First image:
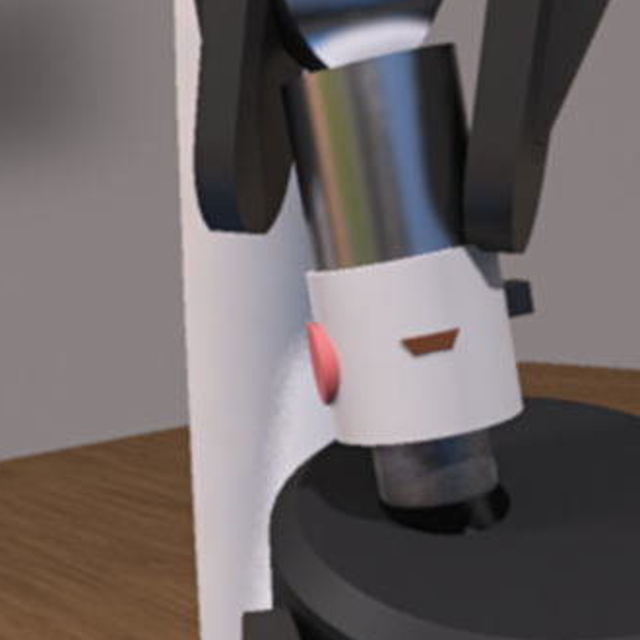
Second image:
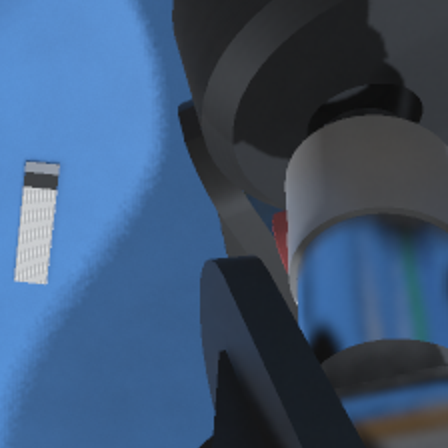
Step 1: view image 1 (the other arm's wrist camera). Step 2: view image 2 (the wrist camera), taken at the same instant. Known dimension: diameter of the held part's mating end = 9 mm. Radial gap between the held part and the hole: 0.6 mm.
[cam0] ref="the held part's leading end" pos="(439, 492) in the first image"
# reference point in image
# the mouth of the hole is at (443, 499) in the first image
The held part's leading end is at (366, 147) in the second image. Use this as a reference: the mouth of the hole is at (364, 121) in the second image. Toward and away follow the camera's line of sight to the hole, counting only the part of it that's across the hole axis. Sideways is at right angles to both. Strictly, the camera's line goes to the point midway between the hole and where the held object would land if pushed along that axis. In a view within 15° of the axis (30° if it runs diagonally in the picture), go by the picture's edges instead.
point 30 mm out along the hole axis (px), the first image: (457, 138)
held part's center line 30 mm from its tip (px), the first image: (374, 113)
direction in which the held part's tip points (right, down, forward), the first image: [0.21, 0.97, 0.15]
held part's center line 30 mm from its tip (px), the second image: (396, 374)
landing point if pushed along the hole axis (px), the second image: (361, 133)
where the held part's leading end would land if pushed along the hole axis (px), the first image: (438, 510)
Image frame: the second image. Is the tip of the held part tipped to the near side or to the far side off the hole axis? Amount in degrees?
far side, 20°
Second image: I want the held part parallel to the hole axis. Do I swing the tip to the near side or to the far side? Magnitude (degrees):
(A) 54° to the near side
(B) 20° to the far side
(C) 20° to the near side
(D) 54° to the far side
C
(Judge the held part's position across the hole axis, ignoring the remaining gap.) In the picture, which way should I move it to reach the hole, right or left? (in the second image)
right
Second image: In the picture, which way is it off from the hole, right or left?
left
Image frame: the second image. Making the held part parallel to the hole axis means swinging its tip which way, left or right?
left
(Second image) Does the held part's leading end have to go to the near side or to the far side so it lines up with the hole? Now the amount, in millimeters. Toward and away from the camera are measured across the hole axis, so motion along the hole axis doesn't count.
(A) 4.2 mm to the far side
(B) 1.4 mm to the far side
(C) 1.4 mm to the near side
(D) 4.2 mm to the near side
C
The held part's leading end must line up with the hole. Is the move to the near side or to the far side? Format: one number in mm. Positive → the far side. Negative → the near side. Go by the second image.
-1.4
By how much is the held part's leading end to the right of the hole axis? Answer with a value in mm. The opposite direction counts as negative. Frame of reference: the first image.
-0.4
